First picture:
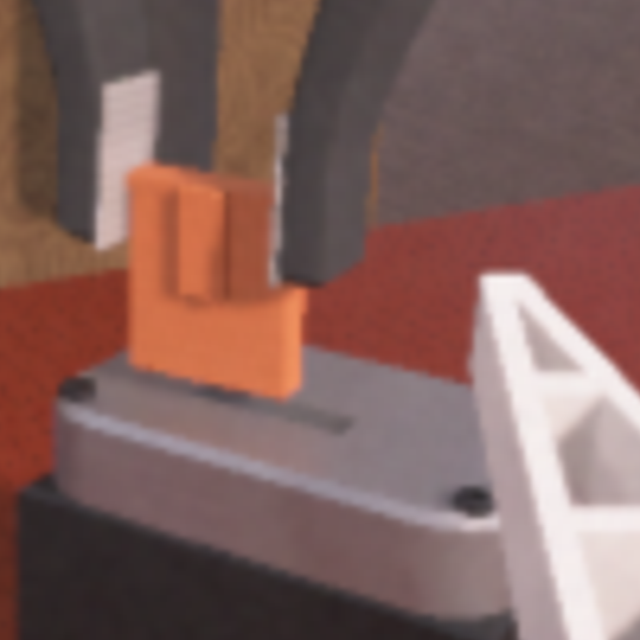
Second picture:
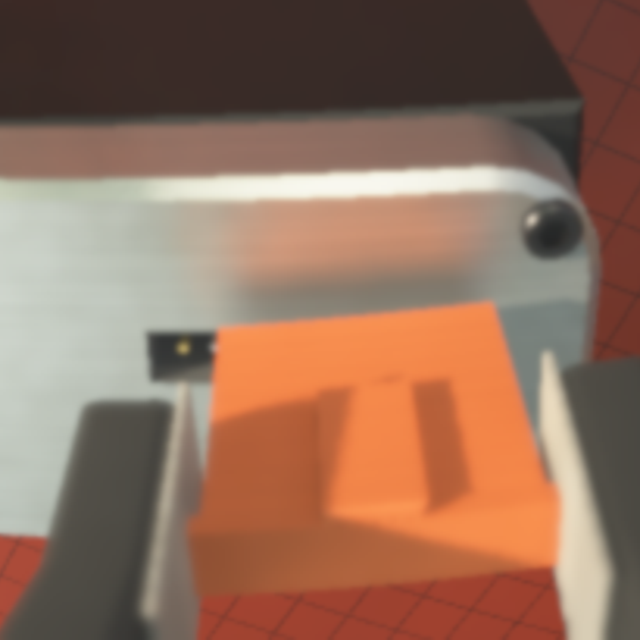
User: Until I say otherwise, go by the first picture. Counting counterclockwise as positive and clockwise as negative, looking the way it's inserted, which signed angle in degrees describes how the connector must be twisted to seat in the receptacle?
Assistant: -4°

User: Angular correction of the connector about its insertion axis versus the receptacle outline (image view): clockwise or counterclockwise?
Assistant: clockwise

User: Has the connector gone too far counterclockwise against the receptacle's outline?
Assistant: Yes

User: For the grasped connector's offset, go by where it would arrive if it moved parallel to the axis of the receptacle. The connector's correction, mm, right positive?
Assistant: 8.3 mm

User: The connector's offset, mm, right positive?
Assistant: -8.3 mm

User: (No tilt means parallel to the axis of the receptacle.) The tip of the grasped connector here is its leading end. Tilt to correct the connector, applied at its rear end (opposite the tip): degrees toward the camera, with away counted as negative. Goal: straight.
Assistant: -2°
